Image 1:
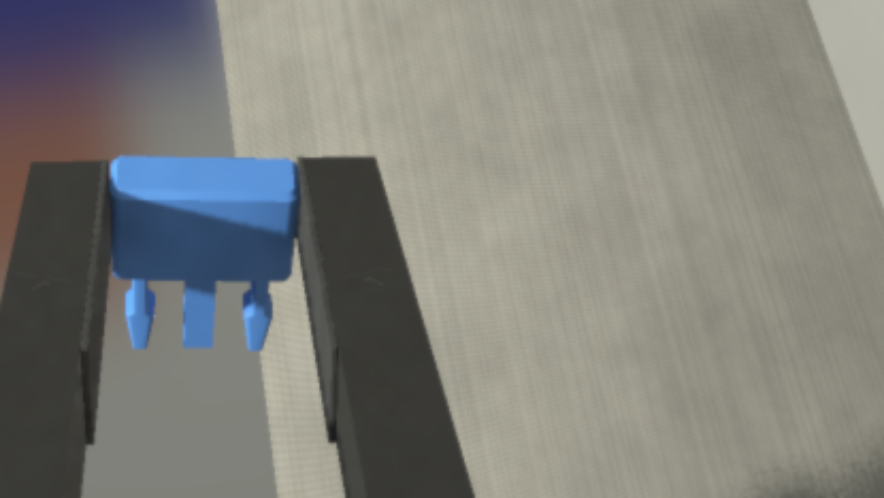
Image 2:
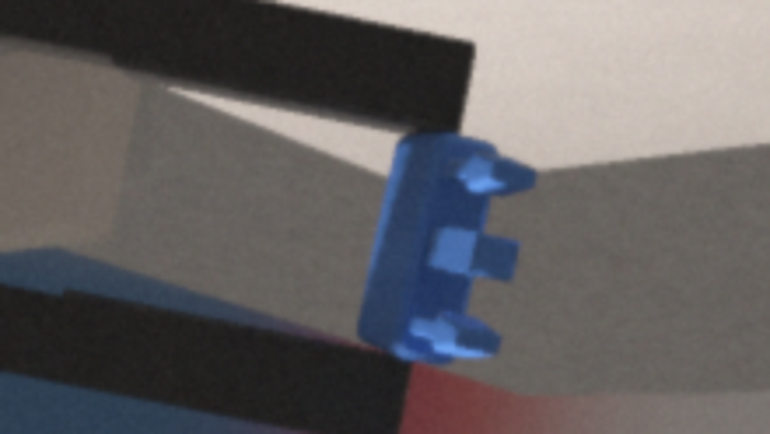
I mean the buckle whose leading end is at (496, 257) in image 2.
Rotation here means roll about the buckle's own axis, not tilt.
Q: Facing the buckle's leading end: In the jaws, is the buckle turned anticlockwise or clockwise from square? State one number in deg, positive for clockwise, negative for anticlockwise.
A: 0
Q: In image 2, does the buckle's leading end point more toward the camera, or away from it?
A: Toward
